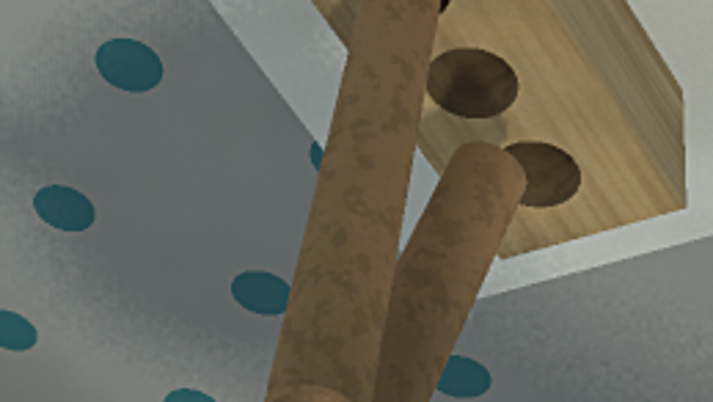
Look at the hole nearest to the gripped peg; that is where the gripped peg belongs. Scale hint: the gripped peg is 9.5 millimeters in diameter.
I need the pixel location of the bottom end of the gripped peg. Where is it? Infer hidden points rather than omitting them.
(489, 170)

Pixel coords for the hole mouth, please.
(471, 83)

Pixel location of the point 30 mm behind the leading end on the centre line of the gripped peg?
(399, 356)

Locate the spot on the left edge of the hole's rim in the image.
(425, 76)

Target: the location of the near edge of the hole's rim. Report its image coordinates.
(475, 48)

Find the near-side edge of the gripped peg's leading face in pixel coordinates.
(493, 144)

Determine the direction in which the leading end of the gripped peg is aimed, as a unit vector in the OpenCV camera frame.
[0.43, -0.50, 0.75]

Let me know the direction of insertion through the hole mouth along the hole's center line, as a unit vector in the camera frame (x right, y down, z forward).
[0.20, -0.54, 0.82]

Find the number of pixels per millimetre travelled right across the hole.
8.0

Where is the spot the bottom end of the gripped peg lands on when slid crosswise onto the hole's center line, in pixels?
(462, 149)

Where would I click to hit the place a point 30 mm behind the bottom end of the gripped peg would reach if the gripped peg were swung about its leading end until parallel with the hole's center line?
(466, 373)

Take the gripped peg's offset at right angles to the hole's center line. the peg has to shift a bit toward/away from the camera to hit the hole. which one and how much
toward, 3 mm

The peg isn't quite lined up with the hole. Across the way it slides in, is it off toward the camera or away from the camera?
away

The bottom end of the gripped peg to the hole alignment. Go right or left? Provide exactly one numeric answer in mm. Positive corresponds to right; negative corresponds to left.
-4

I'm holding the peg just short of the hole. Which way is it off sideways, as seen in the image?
Right.

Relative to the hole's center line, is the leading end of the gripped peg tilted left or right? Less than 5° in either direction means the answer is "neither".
right
